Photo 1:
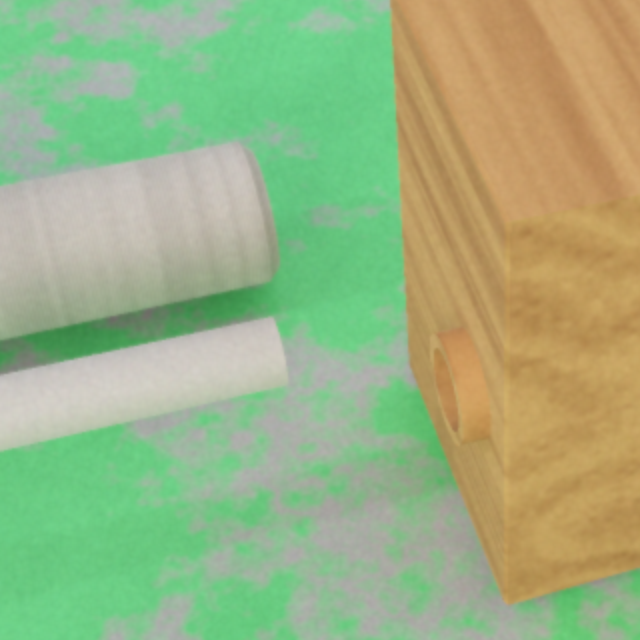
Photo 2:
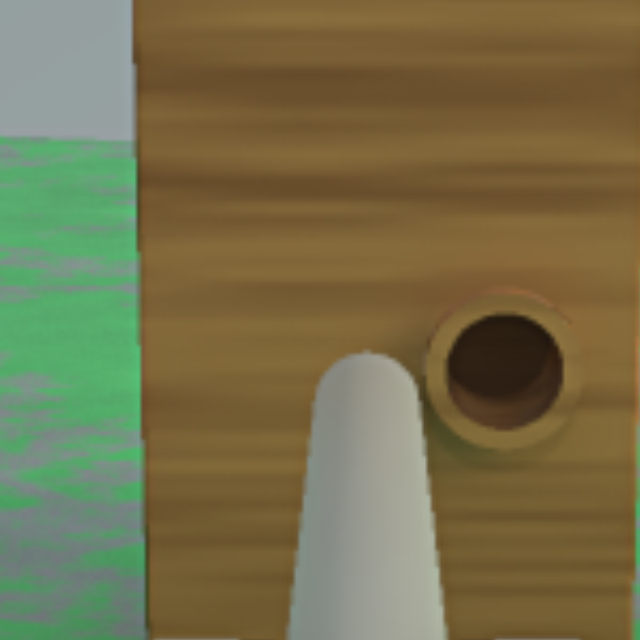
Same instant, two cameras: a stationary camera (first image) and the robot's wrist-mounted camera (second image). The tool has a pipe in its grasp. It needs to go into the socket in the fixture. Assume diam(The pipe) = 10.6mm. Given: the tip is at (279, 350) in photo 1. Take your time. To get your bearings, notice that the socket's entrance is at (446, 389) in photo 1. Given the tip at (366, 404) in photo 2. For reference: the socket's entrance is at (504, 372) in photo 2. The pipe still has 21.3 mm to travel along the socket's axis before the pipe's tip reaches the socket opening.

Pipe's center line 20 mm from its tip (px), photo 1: (143, 381)
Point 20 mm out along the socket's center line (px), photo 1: (312, 421)
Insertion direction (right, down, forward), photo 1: [0.91, -0.21, 0.35]
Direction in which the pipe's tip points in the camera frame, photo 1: [0.91, -0.21, 0.35]
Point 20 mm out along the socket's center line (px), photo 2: (515, 405)
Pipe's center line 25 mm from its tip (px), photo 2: (366, 454)
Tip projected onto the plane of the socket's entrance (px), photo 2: (366, 369)
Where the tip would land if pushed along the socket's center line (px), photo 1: (417, 320)

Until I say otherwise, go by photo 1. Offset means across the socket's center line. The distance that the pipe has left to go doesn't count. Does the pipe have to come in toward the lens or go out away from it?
in

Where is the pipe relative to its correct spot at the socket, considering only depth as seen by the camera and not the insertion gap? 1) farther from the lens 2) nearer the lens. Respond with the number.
1

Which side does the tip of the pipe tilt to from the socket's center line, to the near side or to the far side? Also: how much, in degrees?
0.0°

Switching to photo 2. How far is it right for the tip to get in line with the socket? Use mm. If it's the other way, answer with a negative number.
15.1

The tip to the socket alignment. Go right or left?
Right
